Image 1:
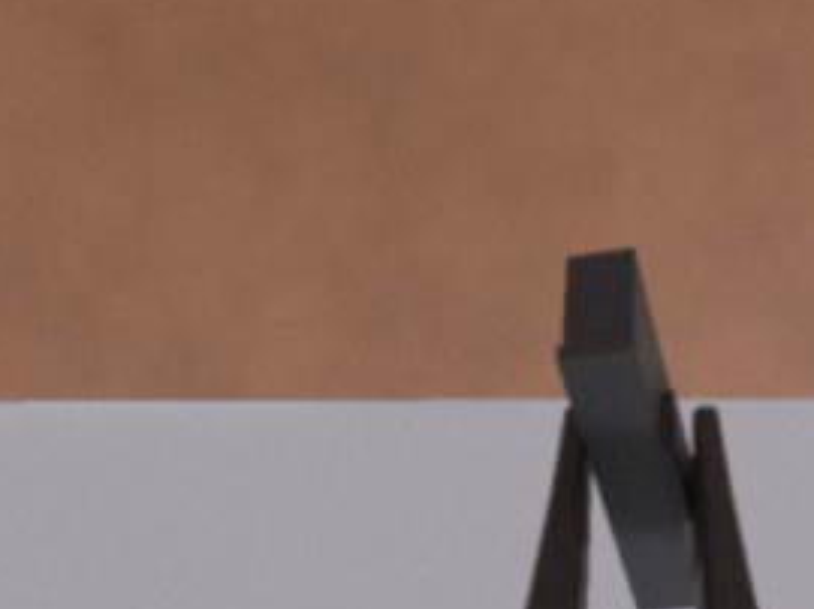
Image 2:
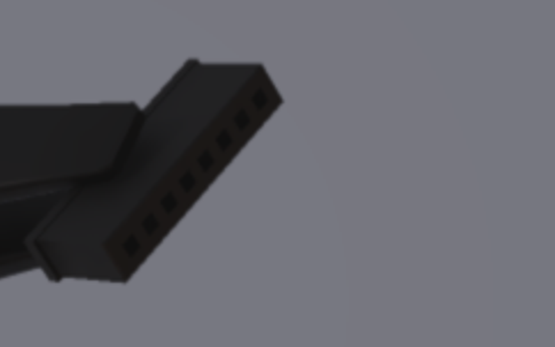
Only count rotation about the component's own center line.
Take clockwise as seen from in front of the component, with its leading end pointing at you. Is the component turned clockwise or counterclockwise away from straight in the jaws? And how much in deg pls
Clockwise, 11°
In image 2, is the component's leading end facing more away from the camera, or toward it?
Toward
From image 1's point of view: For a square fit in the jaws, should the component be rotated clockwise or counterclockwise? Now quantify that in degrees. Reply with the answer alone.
Clockwise, 11°
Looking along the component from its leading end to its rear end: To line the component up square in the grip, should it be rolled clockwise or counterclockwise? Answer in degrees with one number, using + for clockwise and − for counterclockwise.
-11
